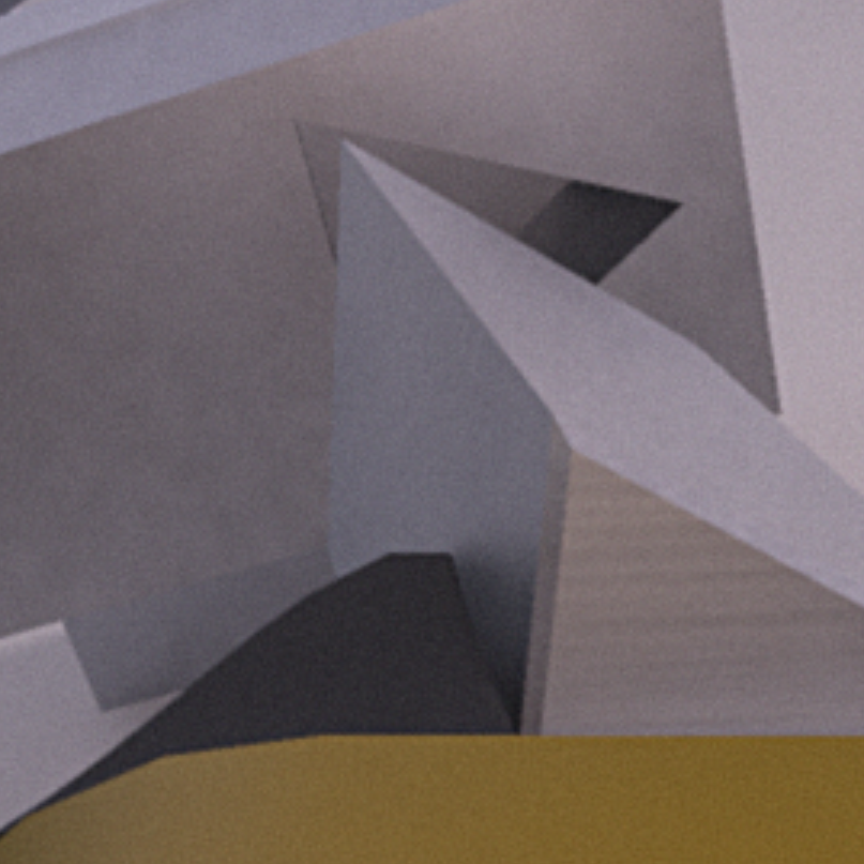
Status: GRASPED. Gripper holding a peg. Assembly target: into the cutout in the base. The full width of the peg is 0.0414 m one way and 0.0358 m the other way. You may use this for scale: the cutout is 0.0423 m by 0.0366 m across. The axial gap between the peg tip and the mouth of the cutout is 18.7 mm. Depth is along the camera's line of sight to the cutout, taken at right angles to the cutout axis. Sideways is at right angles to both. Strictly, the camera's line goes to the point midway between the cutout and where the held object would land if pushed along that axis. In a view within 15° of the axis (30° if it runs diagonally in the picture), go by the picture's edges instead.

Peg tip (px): (454, 350)
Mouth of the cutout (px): (458, 272)
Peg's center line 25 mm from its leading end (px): (521, 448)
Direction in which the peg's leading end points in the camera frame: [-0.09, -0.46, 0.88]
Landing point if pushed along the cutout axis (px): (427, 283)
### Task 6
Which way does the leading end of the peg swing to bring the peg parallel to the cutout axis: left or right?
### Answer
Right
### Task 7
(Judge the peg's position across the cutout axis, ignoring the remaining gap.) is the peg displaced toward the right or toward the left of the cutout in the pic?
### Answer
toward the left
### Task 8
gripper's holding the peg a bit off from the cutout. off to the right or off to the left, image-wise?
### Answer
to the left
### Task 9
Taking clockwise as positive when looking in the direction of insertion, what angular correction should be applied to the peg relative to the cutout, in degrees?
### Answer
-17.7°
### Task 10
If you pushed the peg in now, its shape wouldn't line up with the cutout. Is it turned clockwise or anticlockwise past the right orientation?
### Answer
It's turned clockwise past it.
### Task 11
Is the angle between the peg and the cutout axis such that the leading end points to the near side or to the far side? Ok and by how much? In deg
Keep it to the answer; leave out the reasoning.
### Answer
1.4° to the far side
